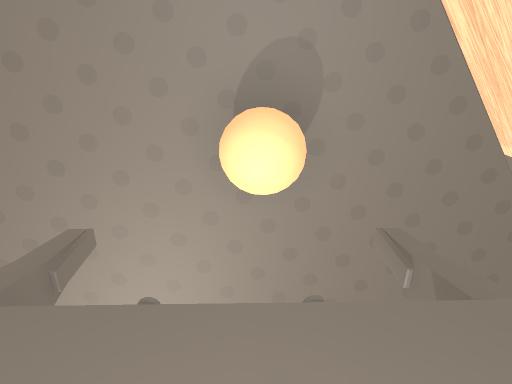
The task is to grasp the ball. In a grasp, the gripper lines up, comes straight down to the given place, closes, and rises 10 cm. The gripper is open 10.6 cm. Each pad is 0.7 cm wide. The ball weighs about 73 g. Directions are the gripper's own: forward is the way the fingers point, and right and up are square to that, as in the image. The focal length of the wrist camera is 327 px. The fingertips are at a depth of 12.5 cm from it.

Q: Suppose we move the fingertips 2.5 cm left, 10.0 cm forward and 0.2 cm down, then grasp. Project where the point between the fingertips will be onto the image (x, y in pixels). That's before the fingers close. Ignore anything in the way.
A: [201, 163]

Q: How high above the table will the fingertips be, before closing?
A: 4.7 cm

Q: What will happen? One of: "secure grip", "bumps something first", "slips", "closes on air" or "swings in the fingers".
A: bumps something first
